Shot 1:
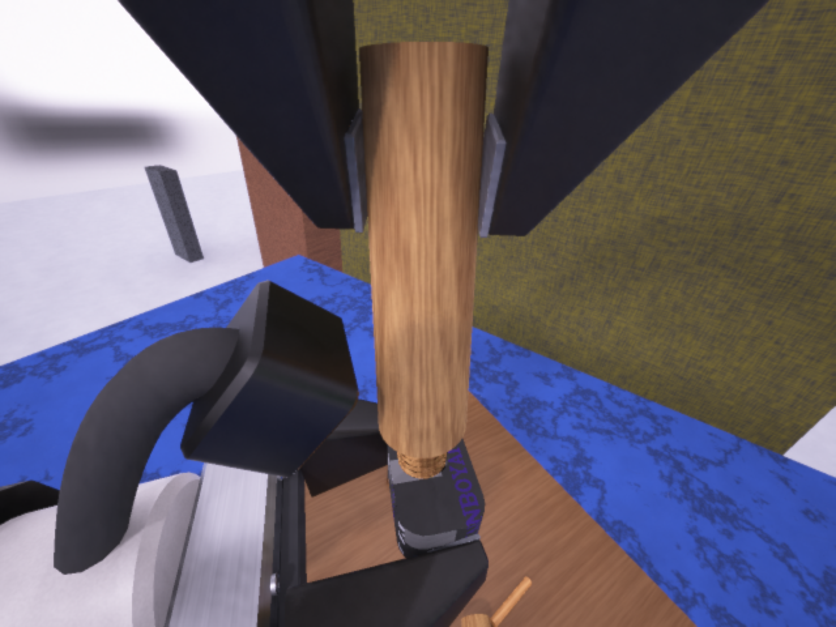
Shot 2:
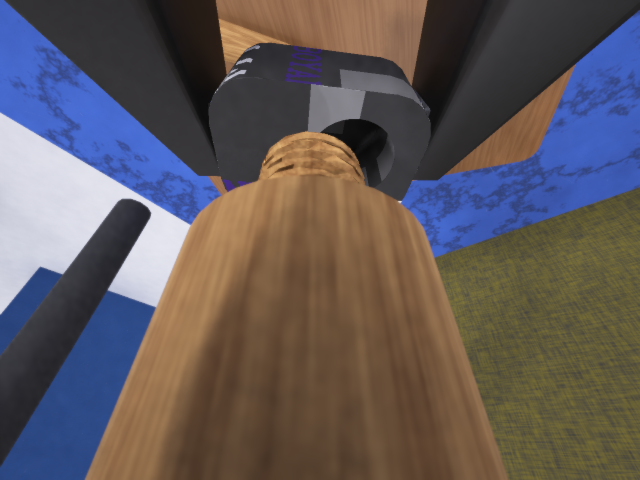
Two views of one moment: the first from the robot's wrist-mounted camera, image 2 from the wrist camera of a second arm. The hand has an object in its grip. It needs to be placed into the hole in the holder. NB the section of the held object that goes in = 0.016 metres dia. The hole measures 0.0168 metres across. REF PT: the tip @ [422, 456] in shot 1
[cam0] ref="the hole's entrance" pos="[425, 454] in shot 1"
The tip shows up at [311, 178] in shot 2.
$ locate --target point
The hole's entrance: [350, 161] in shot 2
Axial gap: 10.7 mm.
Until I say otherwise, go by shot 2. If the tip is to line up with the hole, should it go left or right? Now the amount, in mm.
Right, 6.9 mm

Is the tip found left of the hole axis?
Yes

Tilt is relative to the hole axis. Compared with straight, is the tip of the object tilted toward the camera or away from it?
The tip is tilted 2.1° away from the camera.

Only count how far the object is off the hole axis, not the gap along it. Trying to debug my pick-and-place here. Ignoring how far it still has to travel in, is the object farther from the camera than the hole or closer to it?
Closer

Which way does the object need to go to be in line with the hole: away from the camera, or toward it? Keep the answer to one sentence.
It needs to go away from the camera.
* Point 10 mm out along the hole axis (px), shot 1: [426, 437]
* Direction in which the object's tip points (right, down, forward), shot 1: [0.00, 0.84, 0.55]
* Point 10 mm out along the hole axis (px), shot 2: [354, 195]
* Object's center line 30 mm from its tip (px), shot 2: [305, 395]
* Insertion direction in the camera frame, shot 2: [0.01, -0.76, 0.65]
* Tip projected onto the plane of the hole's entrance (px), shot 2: [313, 142]
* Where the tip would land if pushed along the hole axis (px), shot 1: [420, 475]
